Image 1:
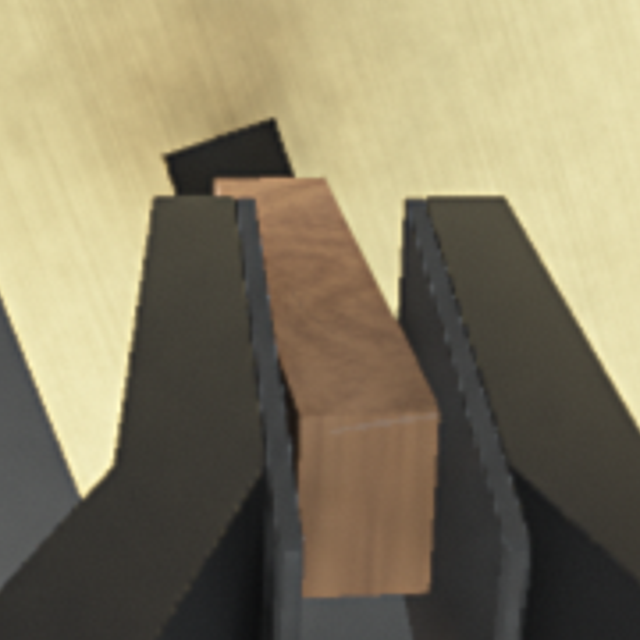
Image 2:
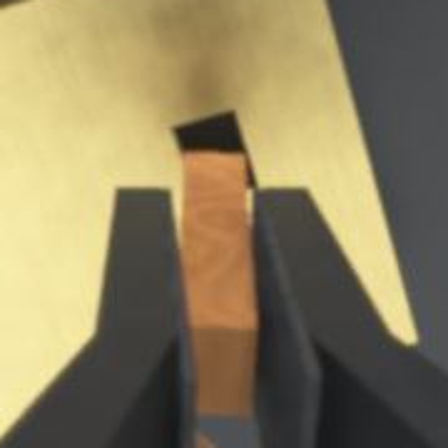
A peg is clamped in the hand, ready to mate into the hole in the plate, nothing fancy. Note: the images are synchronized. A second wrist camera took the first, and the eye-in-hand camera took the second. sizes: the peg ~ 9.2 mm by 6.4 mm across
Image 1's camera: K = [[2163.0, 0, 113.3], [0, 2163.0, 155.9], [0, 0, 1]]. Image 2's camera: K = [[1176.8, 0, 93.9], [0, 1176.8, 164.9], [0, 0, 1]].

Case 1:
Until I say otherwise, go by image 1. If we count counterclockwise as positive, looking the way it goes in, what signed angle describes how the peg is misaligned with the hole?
-19°
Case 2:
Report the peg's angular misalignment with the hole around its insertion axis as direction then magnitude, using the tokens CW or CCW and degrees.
CW 19
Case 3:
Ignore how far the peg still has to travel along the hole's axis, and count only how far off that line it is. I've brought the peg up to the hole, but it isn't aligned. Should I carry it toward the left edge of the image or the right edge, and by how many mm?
The left edge, 1 mm
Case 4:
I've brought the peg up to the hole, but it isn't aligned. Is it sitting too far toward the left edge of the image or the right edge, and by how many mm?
The right edge, 1 mm
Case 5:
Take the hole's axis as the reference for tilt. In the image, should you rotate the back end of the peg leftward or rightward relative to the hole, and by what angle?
Leftward, 2°
